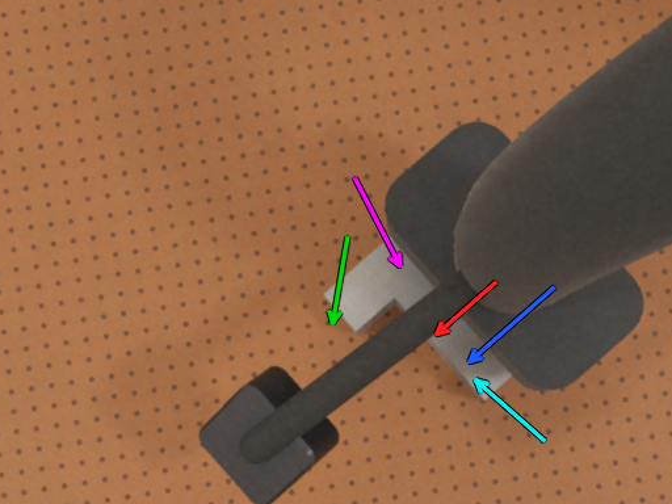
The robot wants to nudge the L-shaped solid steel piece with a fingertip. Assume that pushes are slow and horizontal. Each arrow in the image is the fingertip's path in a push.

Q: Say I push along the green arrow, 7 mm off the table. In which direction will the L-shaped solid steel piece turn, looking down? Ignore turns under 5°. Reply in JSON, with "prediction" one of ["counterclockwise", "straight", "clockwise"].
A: {"prediction": "counterclockwise"}

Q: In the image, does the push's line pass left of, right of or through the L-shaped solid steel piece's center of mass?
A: Left of it

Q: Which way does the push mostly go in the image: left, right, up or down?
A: down

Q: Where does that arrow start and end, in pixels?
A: From (347, 237) to (332, 322)
